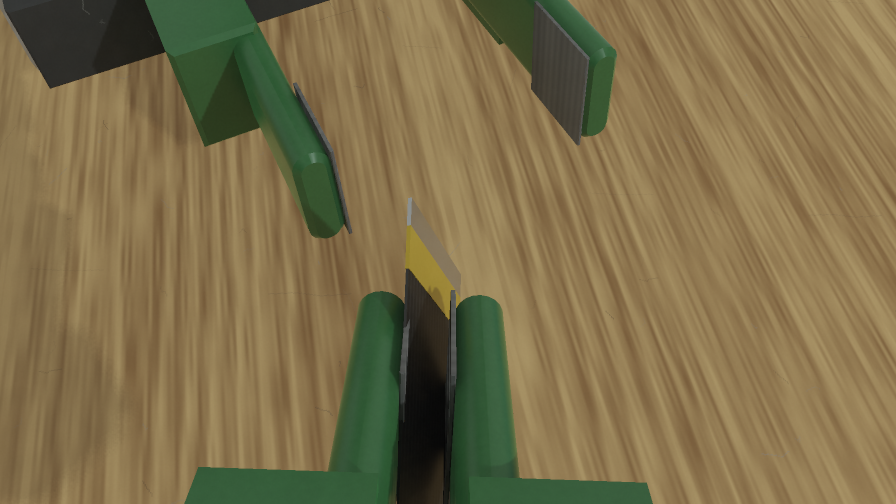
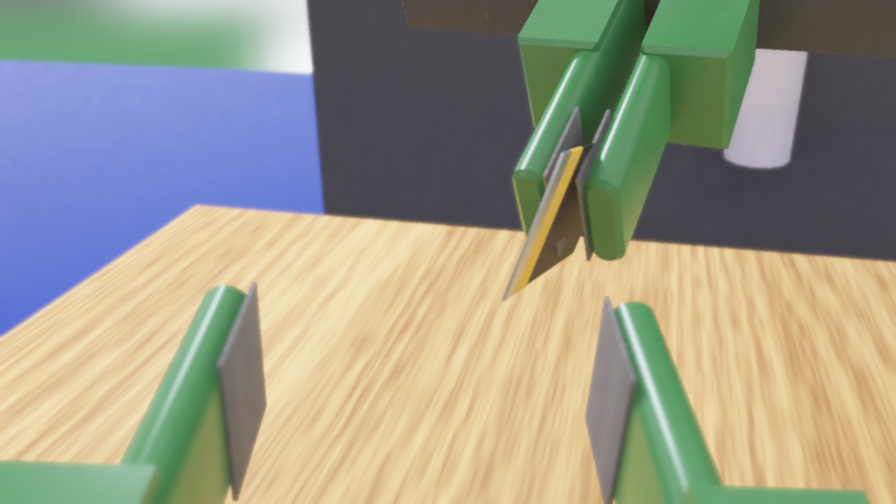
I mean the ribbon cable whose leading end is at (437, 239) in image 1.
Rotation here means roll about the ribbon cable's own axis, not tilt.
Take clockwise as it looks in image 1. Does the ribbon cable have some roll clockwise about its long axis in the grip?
No
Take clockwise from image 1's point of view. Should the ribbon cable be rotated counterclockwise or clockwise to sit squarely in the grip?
Clockwise
